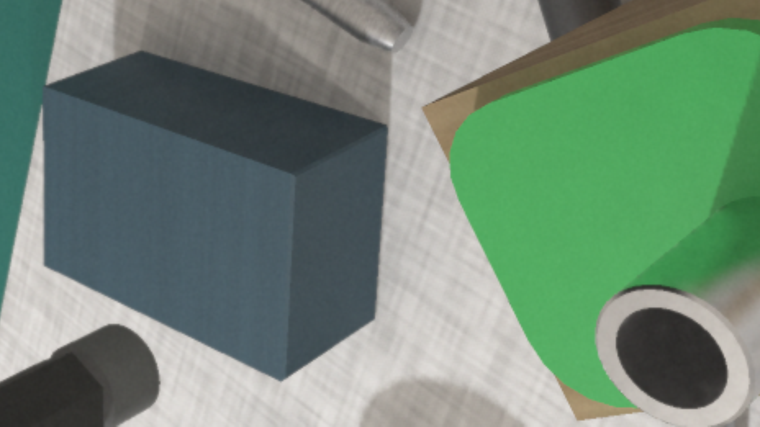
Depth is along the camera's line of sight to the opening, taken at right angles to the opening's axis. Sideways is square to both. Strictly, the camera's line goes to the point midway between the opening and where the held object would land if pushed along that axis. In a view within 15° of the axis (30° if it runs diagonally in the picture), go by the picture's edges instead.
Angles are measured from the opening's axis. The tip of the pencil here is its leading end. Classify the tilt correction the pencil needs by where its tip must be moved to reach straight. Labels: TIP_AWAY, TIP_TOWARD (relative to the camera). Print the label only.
TIP_TOWARD
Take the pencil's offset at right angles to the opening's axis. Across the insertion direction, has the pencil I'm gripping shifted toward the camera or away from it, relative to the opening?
It has shifted away from the camera.
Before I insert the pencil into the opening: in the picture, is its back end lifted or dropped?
Lifted
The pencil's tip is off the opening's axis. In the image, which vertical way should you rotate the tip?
Up
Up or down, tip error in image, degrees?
Down 2°
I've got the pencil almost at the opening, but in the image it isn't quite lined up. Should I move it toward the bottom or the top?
bottom
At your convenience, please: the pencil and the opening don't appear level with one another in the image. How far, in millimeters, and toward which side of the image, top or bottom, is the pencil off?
Toward the top, 30 mm
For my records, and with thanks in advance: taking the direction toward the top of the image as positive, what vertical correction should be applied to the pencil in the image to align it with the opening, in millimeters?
-30 mm
